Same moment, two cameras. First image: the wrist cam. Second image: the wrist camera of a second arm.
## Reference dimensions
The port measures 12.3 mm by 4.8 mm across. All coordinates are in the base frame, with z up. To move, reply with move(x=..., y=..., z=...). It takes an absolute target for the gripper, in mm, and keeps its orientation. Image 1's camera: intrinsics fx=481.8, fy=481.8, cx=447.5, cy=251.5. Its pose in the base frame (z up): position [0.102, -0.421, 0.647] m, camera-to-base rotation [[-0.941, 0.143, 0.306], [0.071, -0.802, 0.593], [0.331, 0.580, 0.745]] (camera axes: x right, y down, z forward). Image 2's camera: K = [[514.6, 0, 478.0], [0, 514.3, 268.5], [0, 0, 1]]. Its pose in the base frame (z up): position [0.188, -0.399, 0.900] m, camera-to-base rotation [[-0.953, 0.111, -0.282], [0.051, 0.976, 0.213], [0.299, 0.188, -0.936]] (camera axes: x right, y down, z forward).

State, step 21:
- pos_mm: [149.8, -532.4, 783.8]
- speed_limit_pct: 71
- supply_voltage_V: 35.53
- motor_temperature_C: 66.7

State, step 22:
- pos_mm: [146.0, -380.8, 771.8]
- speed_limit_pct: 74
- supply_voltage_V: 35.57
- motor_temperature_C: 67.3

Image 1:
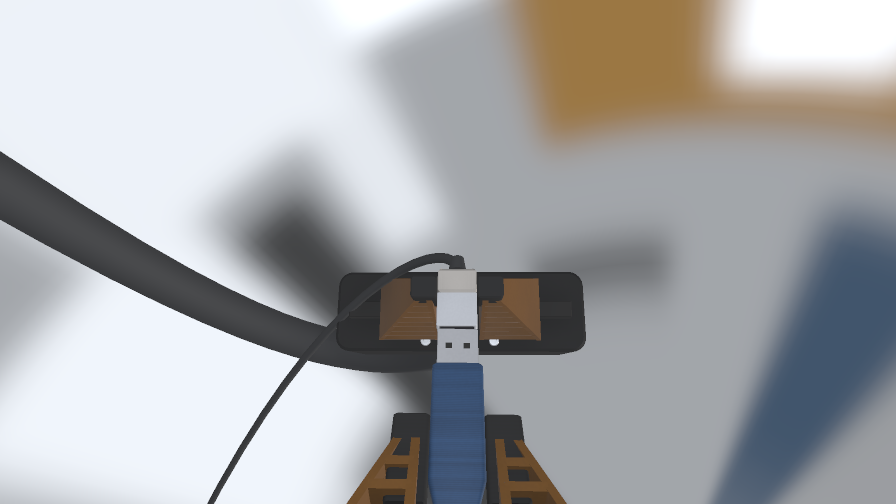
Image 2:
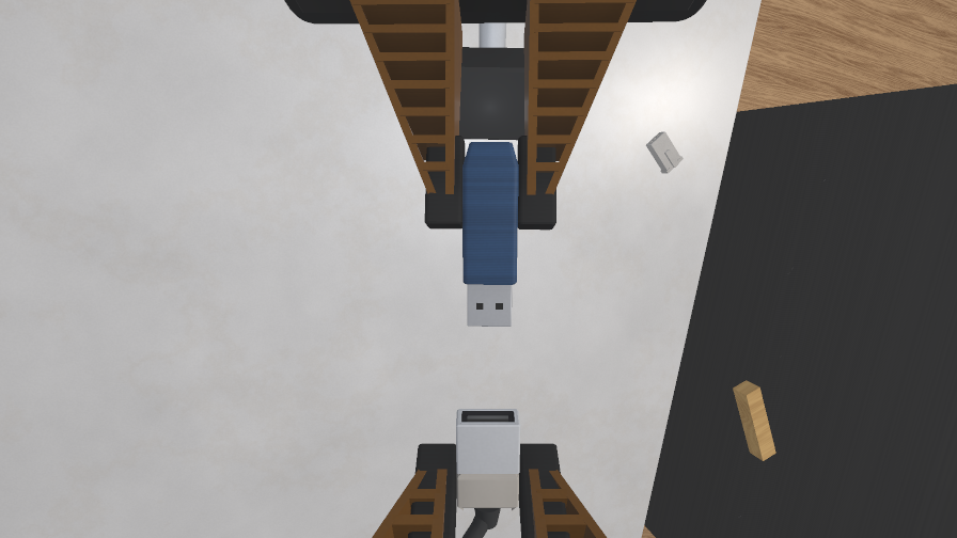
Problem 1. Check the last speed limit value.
74%
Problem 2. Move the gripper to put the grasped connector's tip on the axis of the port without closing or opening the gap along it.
move(x=154.7, y=-378.8, z=796.5)
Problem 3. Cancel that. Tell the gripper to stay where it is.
move(x=146.0, y=-380.8, z=771.8)
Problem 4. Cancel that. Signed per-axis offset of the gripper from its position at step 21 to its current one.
[-3.8, 151.6, -12.0]
